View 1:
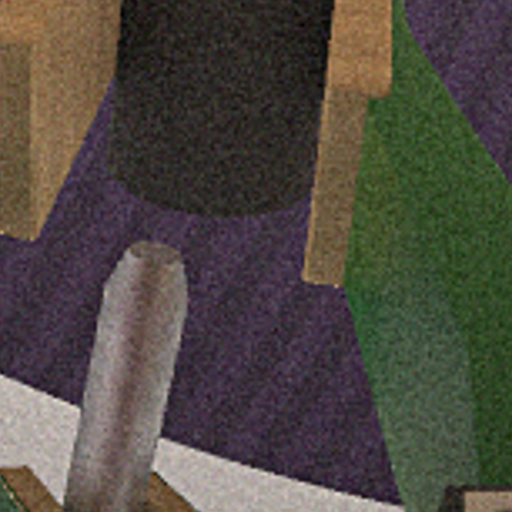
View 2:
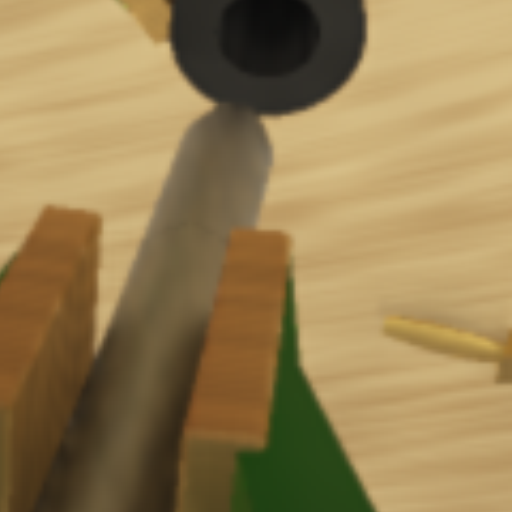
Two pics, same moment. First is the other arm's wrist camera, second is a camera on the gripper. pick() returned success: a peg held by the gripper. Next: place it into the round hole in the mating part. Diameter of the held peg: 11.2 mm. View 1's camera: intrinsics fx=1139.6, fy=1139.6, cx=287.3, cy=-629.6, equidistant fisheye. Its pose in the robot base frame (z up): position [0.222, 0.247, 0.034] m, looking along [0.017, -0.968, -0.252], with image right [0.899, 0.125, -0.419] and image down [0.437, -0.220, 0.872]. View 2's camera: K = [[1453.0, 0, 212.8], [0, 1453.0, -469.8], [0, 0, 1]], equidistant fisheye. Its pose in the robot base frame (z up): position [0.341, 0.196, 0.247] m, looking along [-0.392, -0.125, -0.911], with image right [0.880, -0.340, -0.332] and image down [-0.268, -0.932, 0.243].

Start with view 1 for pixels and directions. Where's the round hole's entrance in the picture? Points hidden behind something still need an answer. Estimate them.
[209, 169]
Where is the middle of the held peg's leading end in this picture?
[155, 252]
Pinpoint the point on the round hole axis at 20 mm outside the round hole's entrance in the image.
[194, 292]
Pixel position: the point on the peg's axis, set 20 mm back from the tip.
[131, 369]
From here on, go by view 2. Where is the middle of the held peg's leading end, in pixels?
[234, 127]
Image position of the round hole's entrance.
[268, 33]
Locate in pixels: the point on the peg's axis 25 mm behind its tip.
[201, 230]
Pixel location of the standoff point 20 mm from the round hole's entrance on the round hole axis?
[268, 111]
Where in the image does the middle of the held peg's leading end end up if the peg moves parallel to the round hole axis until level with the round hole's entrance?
[237, 65]
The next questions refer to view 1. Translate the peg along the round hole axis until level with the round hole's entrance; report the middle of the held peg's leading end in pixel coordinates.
[165, 155]
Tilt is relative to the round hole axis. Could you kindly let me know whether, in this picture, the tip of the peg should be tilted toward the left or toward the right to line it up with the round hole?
The tip should be tilted toward the left.
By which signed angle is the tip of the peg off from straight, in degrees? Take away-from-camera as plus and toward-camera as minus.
+6.8°
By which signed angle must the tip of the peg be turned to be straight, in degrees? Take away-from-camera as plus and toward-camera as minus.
-6.8°
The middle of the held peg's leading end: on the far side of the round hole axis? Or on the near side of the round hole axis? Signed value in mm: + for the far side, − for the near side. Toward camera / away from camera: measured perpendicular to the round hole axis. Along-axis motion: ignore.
2.7
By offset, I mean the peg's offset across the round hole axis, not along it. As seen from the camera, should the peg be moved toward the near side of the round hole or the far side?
near
